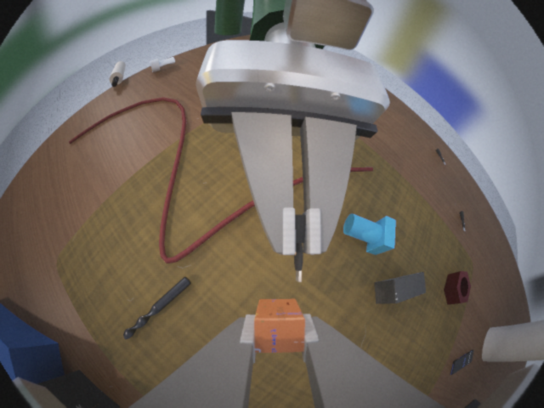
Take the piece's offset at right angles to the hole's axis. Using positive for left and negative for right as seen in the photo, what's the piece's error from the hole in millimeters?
-5.0 mm
